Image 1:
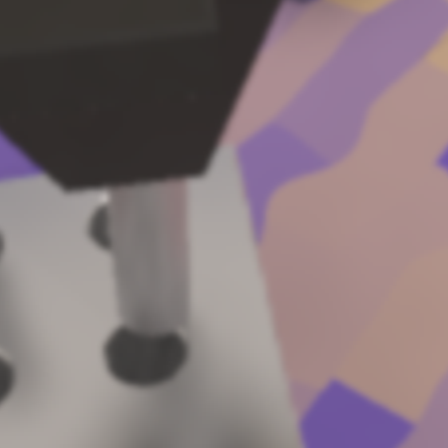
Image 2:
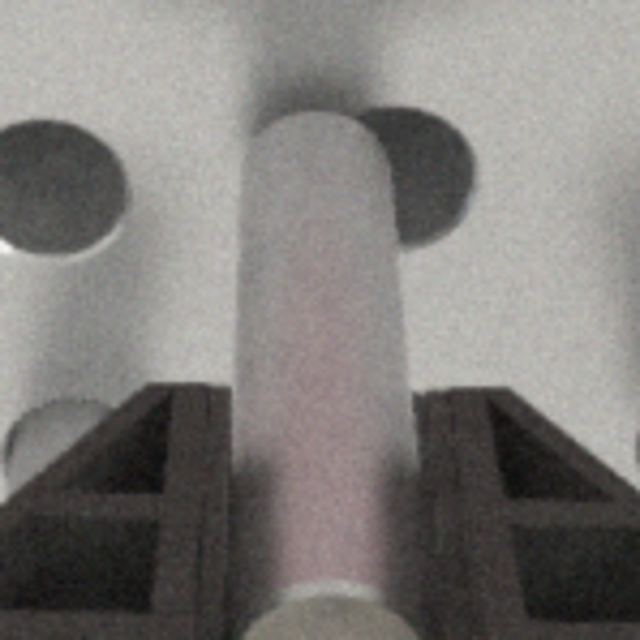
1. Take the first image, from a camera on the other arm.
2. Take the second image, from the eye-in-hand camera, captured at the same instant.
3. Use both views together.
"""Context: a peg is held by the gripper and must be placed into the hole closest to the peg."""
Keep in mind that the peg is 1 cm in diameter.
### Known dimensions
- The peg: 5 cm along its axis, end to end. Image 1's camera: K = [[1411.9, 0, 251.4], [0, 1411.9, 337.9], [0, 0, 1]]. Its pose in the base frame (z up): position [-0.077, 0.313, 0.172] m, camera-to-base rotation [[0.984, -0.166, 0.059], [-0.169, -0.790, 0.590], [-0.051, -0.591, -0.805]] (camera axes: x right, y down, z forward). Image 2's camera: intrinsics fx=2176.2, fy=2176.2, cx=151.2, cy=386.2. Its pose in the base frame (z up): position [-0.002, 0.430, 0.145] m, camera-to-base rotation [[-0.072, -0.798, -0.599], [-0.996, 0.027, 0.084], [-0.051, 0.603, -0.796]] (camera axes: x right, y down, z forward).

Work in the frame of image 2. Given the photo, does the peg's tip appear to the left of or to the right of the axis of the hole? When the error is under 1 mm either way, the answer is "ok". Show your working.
Tip at (315, 176), hole at (391, 181)
Gap along the axis ≈ 2.3 mm
Pushed straight in, it lands at (314, 158)
Its miss has a component of 75.9 px left
Scale that way ≈ 14.94 px/mm
Offset = 75.9 / 14.94 = 5.1 mm
So: Left
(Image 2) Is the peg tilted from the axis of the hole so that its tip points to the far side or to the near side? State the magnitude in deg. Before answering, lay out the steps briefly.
If it were straight, the peg would be seen about 32° from end-on
It's seen about 27° from end-on
Its back end leans 32 - 27 = 5° to the near side, so its tip points to the far side
So: Far side, 5°
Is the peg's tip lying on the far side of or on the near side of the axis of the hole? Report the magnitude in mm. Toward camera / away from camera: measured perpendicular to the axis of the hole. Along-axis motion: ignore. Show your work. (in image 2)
Image 2: tip at (315, 176), hole at (391, 181)
Image 1: tip at (153, 308), hole at (145, 351)
Let g be the gap along the axis, d the offset away from image 2's camera, and s the offset to the right in image 2
s ≈ -5.1 mm
In image 2 it looks -0.7 mm out along the axis: 0.53 g + 0.85 d + 0.03 s = -0.7
In image 1 it looks 2.2 mm across the axis (right is positive): -1.0 d - 0.01 s = 2.2
Solving: g = 2.4 mm, d = -2.1 mm
So: Near side, 2.1 mm
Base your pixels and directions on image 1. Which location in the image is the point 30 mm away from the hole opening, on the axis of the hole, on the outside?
(117, 202)
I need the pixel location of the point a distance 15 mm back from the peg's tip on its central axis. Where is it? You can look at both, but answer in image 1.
(149, 236)
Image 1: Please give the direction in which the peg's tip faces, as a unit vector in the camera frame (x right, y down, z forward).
[-0.02, 0.60, 0.80]
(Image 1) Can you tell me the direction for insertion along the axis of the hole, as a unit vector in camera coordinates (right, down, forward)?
[0.05, 0.59, 0.81]
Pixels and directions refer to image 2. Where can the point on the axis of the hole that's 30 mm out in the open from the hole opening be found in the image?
(411, 461)
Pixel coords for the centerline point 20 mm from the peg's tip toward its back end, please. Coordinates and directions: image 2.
(320, 335)
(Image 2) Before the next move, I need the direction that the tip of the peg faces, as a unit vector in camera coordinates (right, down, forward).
[0.05, -0.54, 0.84]
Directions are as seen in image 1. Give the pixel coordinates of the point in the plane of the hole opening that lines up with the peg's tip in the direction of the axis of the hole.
(155, 319)
